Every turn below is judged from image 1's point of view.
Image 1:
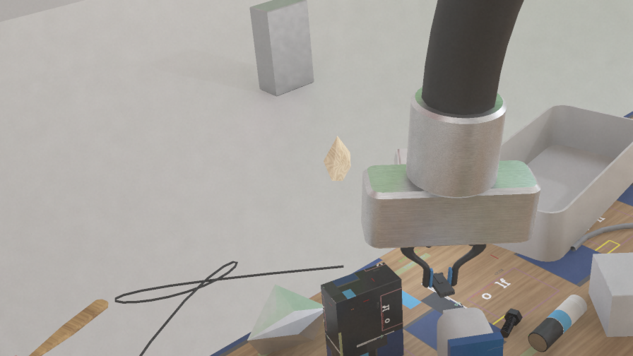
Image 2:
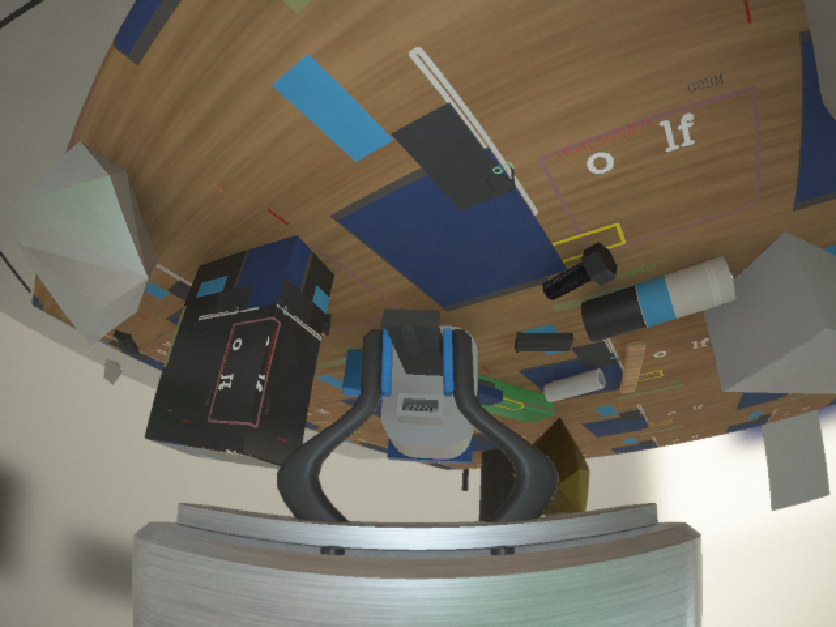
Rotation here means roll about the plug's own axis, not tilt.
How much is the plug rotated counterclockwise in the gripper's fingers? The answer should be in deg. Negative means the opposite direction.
8
